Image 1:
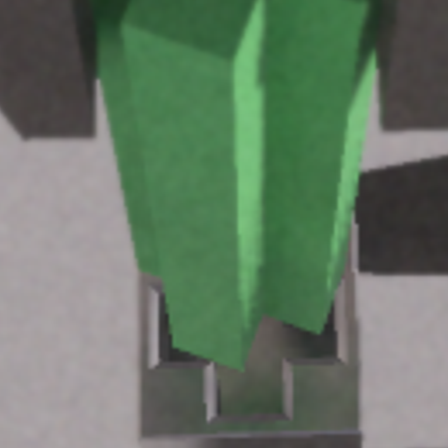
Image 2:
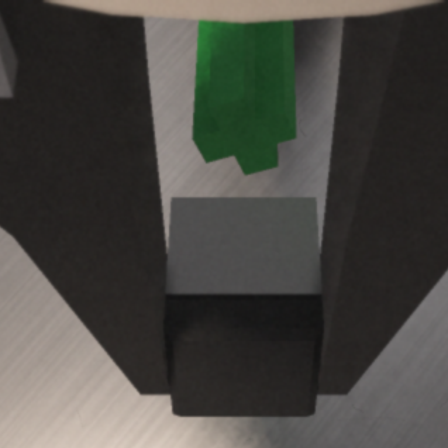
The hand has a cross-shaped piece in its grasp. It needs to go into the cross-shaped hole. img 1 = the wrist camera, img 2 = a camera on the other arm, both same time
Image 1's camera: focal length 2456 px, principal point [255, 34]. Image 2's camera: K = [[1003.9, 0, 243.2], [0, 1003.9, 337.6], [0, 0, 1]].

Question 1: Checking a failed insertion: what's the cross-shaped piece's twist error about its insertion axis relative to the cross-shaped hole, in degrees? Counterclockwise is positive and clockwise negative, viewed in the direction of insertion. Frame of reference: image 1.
-21°
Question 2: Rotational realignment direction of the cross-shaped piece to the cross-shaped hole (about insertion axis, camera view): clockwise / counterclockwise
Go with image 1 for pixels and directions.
counterclockwise
